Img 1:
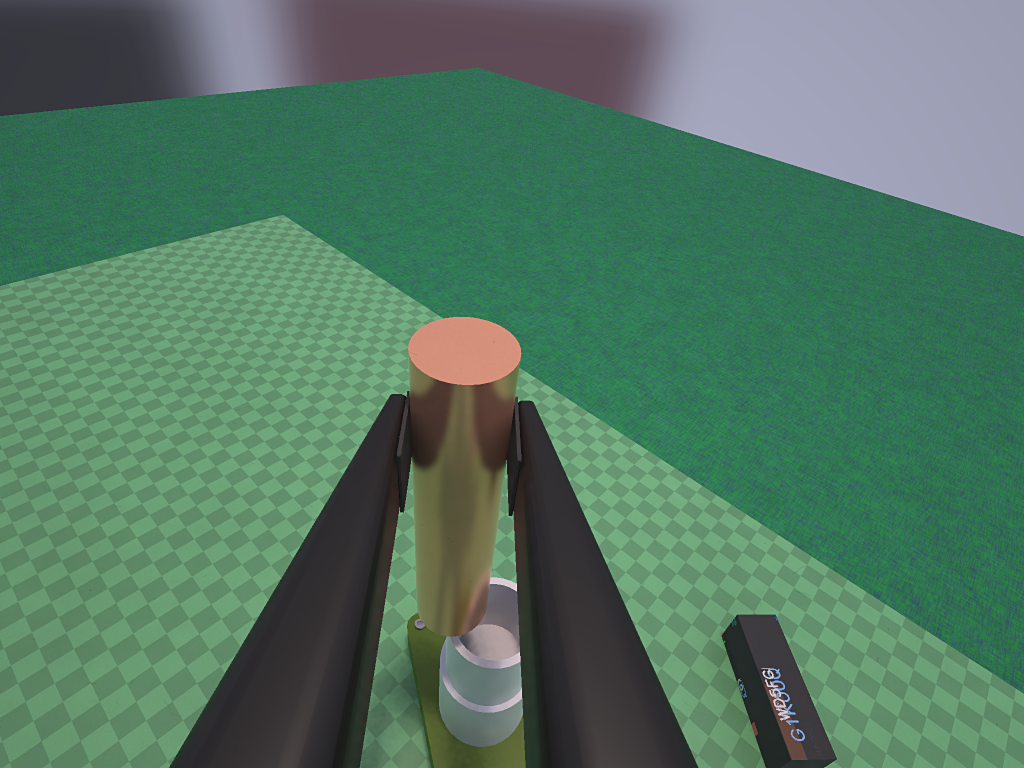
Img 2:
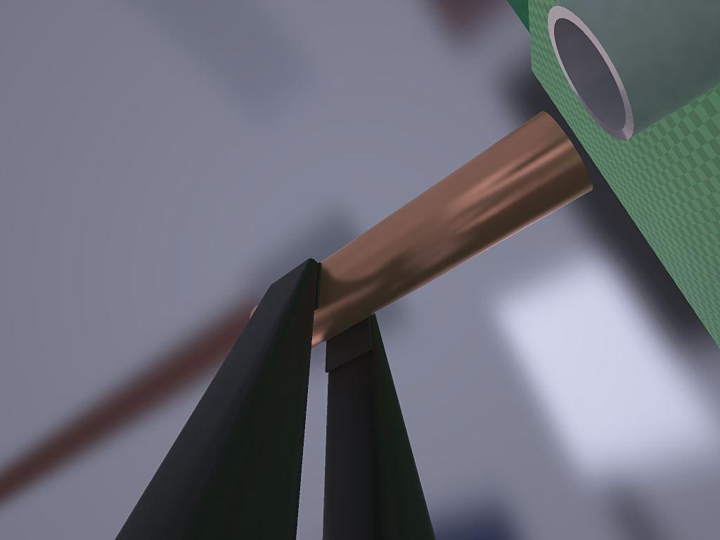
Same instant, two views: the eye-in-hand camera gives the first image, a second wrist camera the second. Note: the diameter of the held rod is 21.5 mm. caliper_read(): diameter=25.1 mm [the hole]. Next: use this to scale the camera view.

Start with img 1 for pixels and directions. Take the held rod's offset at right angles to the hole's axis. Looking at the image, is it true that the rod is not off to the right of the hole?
Yes
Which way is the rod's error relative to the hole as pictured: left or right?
Left
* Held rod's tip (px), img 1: (452, 601)
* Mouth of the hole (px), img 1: (494, 620)
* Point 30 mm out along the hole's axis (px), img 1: (502, 569)
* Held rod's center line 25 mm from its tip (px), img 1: (454, 557)
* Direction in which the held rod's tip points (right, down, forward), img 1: [-0.10, 0.75, 0.66]
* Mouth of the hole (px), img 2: (587, 76)
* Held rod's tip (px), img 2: (565, 151)
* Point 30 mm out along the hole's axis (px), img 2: (456, 166)
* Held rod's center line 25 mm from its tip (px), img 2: (469, 211)
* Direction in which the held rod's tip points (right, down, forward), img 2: [0.78, -0.49, -0.40]
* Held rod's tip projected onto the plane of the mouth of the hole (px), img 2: (604, 127)
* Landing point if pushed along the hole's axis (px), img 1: (451, 615)
